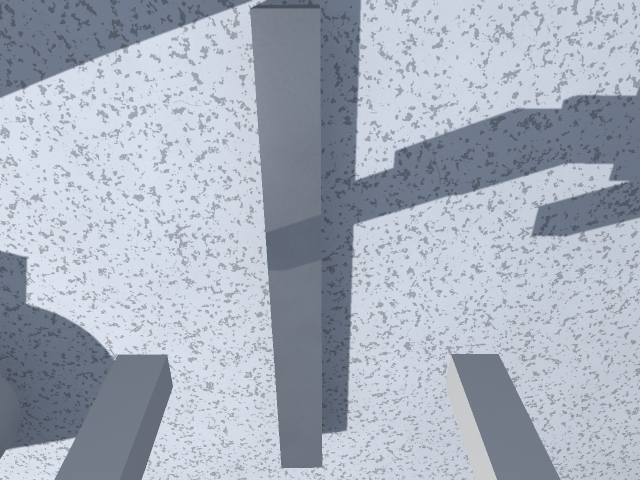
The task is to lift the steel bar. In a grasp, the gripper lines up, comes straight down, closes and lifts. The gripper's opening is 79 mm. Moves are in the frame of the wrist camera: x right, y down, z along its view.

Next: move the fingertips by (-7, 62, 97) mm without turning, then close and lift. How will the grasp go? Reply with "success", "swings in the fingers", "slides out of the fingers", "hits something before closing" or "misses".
swings in the fingers

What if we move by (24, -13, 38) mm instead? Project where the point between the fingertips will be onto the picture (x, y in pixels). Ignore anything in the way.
(377, 302)
